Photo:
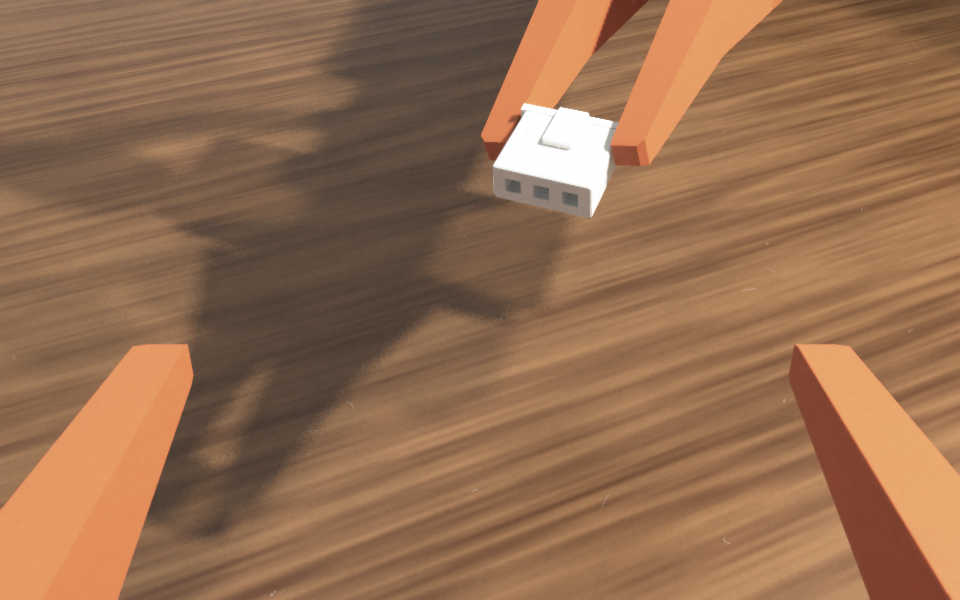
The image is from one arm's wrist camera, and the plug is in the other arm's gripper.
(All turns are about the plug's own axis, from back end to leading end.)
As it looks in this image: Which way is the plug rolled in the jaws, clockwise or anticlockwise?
Clockwise
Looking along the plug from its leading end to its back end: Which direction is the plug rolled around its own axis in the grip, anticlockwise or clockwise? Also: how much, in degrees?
13° clockwise
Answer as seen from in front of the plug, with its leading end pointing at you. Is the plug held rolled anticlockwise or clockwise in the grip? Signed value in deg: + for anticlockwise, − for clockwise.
-13
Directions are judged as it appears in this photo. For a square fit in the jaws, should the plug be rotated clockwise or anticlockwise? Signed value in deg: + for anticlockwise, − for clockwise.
13
